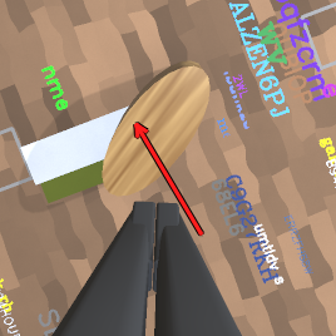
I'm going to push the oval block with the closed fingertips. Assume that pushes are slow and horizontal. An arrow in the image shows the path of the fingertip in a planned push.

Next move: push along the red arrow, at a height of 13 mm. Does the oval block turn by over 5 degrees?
Yes.
